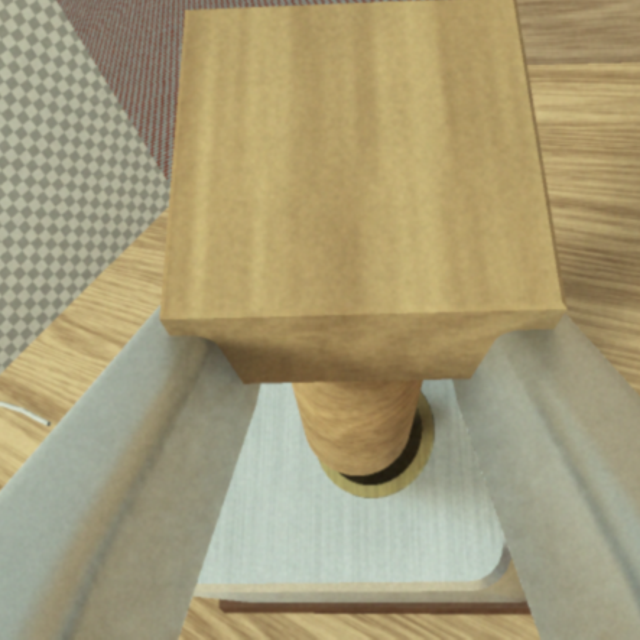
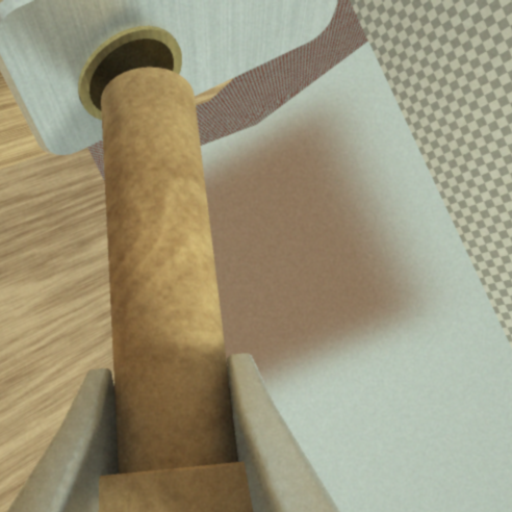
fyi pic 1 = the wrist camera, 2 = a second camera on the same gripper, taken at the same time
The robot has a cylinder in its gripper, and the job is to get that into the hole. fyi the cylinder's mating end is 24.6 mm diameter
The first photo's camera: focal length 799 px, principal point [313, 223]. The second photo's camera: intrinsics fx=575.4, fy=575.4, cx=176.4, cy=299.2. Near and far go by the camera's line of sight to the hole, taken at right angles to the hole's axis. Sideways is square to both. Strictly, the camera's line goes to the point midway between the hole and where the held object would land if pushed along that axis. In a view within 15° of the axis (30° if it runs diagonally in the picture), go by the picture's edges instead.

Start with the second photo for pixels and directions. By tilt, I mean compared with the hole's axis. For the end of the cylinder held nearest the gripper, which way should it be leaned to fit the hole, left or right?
right
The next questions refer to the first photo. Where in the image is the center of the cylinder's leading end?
[356, 420]
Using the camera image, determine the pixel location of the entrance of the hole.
[372, 431]
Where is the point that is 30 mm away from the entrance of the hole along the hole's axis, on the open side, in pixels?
[319, 399]
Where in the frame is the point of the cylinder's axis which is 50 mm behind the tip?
[356, 352]
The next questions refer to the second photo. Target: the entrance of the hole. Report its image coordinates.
[132, 79]
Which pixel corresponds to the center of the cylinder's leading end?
[148, 101]
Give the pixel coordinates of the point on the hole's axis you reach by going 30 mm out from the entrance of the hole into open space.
[183, 162]
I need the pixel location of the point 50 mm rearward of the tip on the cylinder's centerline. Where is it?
[162, 274]
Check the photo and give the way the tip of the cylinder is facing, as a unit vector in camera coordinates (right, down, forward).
[-0.09, -0.93, 0.36]
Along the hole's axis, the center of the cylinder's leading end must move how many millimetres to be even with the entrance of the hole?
8 mm
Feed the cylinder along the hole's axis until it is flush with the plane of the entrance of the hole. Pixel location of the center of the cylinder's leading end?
[134, 80]
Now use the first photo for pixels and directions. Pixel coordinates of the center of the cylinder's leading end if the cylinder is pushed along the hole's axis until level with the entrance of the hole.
[369, 428]
